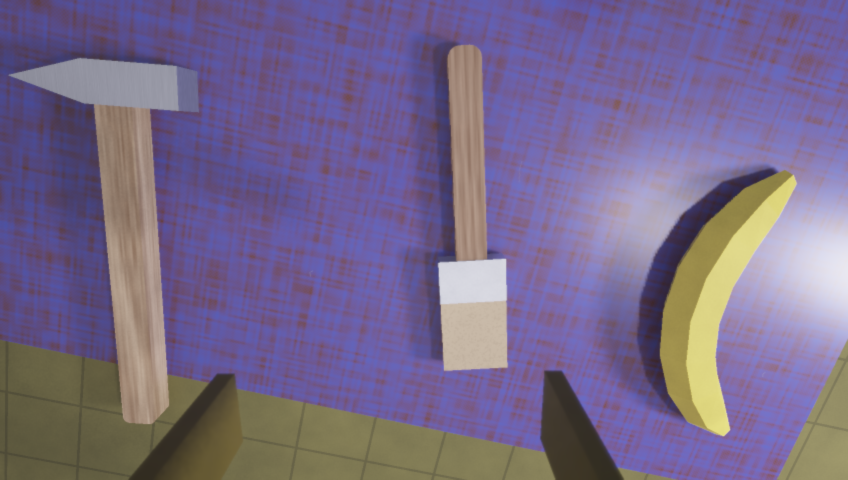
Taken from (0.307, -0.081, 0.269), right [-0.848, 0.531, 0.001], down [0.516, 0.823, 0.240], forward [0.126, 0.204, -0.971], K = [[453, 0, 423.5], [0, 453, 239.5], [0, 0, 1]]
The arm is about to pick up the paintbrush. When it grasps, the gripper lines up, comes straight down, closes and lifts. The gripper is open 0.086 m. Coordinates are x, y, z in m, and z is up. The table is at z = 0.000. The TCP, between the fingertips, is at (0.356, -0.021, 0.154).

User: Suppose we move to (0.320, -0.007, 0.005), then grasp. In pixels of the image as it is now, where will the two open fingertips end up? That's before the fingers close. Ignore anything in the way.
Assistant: (399, 246) and (542, 245)

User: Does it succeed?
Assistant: Yes
